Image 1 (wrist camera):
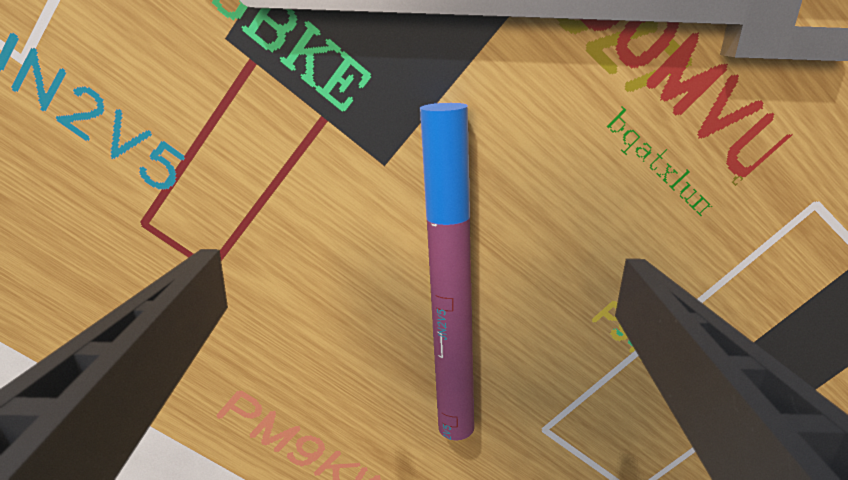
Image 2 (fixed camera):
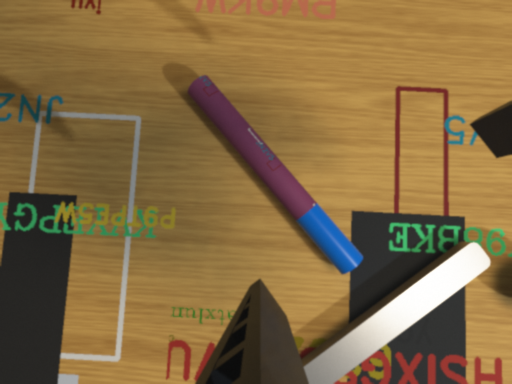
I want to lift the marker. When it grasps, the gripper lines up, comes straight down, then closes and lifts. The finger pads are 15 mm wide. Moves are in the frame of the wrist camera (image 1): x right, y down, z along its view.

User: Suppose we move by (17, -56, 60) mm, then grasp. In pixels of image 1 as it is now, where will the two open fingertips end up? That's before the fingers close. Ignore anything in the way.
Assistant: (338, 105) and (603, 111)

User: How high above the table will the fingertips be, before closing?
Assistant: 5 mm

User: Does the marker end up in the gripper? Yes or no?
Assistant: Yes

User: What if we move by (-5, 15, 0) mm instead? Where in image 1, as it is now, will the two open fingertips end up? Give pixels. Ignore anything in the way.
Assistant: (200, 345) and (596, 354)
